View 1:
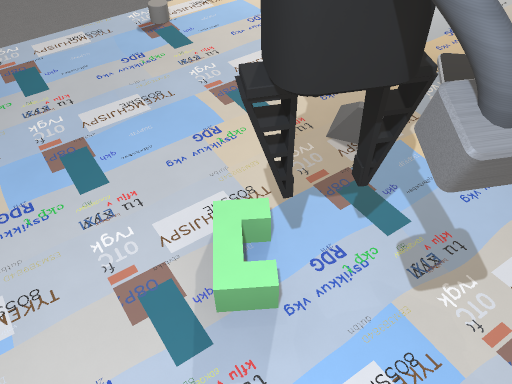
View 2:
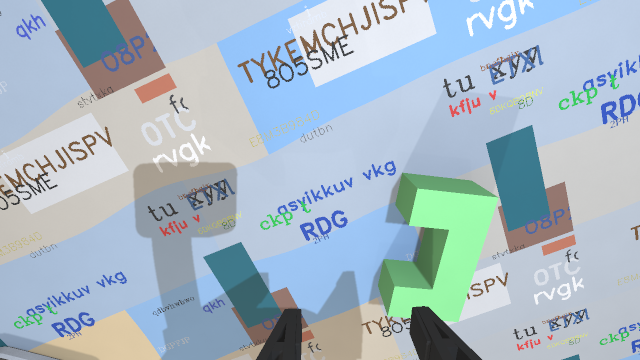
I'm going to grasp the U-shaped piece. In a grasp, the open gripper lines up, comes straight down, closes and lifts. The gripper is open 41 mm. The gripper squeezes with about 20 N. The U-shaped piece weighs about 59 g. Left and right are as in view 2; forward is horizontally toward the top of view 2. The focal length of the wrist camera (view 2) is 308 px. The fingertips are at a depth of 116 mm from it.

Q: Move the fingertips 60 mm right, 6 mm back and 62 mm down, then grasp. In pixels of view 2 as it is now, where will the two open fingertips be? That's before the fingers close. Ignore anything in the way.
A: (409, 247) and (479, 246)

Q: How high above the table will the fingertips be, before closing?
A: 13 mm

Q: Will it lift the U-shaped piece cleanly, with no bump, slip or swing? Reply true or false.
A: true

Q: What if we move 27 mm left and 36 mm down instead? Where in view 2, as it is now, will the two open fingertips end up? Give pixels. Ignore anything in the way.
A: (247, 267) and (332, 265)

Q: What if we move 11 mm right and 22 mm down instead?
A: (327, 284) and (419, 283)

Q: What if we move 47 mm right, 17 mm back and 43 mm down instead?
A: (392, 285) and (469, 284)

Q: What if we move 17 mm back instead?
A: (302, 356) and (406, 354)

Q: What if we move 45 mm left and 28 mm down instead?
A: (204, 277) and (294, 276)

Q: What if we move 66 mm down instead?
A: (305, 236) and (375, 235)

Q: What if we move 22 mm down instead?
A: (303, 284) and (395, 283)
